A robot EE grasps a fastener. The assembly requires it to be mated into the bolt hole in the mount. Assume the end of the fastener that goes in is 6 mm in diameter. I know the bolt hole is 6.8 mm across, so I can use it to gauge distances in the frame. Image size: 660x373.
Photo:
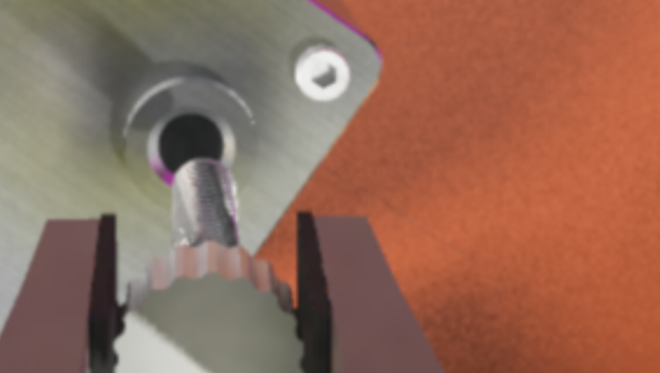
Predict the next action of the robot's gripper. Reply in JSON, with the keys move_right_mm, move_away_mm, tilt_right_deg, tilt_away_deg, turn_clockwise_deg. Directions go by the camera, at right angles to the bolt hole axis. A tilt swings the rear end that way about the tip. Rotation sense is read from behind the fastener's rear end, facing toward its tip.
{"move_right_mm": -0.6, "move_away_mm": -1.5, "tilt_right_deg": 3, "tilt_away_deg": -7, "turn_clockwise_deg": 0}
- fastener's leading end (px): [203, 186]
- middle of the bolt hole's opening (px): [191, 148]
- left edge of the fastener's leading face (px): [173, 191]
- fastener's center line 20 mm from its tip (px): [206, 284]
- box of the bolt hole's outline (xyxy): [157, 115, 225, 181]
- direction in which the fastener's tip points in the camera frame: [-0.01, -0.19, 0.98]
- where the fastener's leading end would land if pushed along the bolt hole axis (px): [199, 161]
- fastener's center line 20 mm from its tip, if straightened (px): [215, 256]
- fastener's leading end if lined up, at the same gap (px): [195, 172]
